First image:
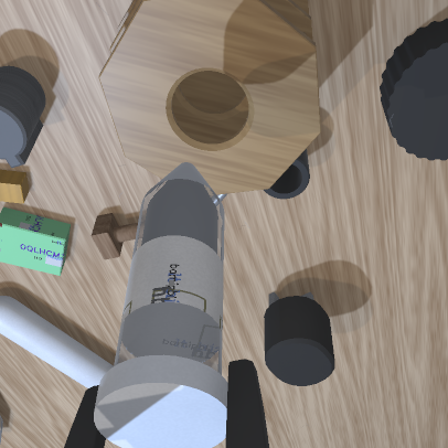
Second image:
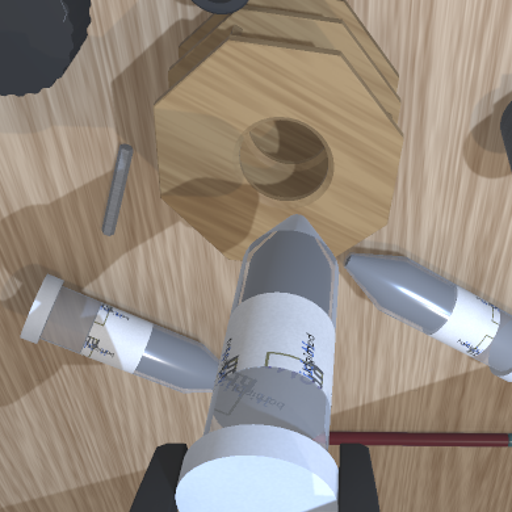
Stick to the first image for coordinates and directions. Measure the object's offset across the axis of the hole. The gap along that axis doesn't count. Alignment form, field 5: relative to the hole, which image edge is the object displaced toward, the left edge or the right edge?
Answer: Left edge
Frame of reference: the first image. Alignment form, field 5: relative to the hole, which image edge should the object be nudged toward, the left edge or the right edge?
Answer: Right edge
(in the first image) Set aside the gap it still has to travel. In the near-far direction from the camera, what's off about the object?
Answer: It's too far from the camera.
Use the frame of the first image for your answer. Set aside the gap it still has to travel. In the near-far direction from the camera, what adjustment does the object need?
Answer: Move it nearer the camera.
